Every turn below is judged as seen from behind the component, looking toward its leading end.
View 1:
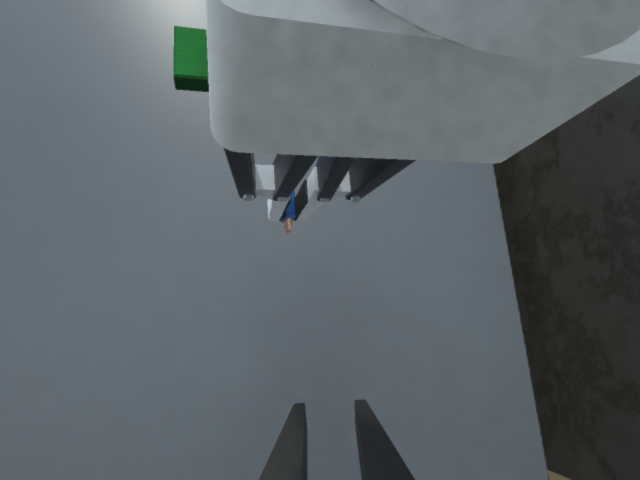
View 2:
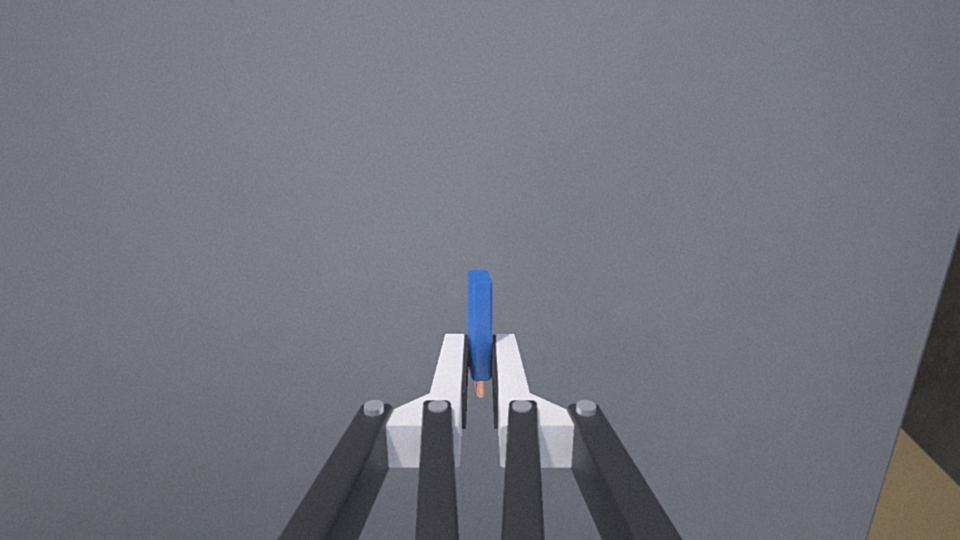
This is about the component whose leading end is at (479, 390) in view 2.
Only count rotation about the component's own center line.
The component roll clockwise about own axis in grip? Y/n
no
